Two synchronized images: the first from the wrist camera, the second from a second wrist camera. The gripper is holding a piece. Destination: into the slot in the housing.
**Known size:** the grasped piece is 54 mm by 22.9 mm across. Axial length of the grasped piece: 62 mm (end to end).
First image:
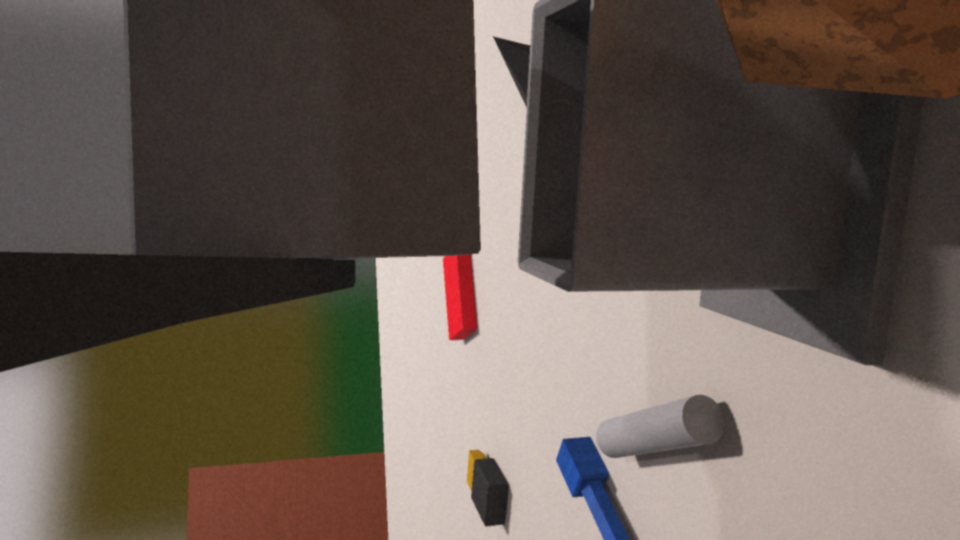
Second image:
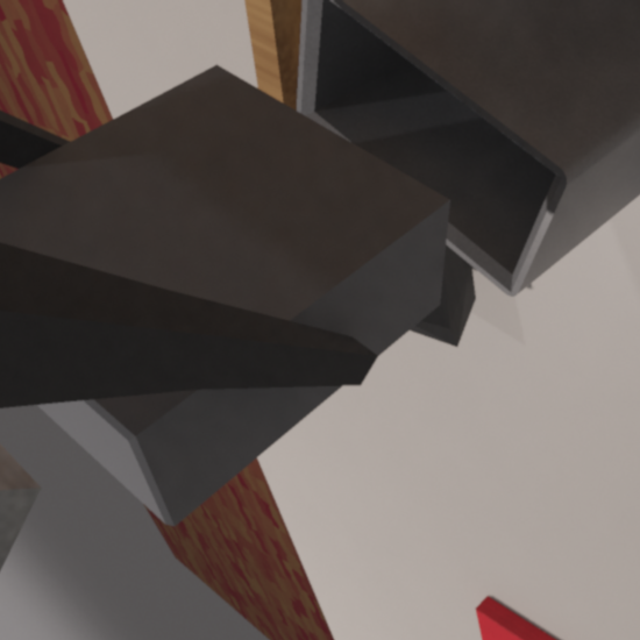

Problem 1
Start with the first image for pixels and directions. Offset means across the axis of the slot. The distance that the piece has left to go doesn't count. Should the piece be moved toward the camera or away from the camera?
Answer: away from the camera
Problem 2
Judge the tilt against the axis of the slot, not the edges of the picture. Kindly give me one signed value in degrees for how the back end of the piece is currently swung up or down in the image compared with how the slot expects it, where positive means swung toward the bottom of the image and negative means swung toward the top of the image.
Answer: +2°
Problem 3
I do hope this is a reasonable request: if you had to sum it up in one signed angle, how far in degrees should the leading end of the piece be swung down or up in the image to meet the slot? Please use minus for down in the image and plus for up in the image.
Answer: -2°
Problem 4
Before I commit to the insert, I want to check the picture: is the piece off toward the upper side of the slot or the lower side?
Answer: It's off toward the upper side in the picture.
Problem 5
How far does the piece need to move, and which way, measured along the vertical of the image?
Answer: 1 mm toward the bottom
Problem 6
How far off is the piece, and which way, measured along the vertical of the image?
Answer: 1 mm toward the top
